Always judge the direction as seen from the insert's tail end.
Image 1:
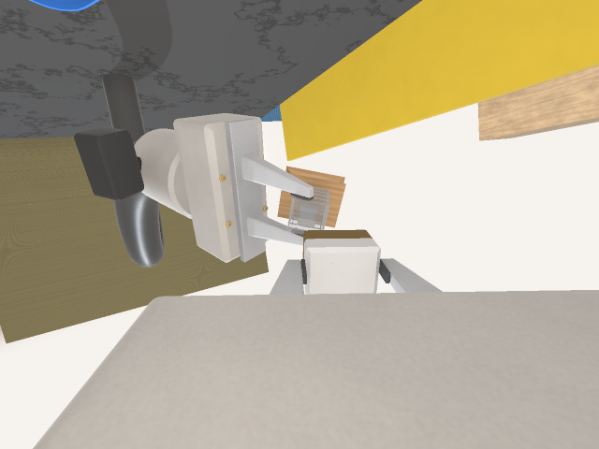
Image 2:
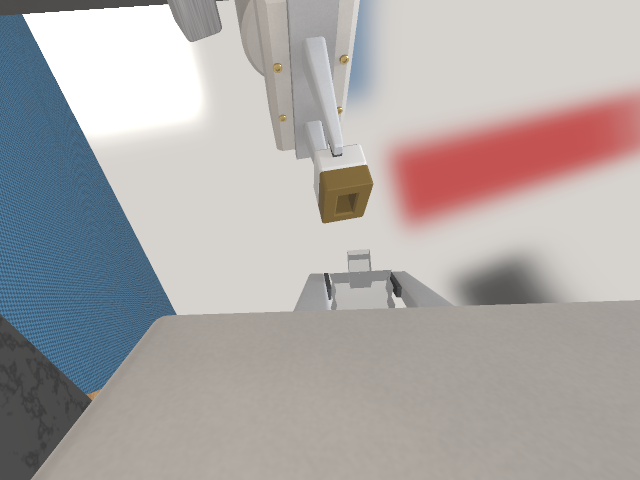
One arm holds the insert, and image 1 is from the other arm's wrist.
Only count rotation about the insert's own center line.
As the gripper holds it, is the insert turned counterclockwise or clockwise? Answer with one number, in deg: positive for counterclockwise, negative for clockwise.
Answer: 10
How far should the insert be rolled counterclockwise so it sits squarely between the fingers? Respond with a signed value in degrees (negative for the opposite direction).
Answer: -10
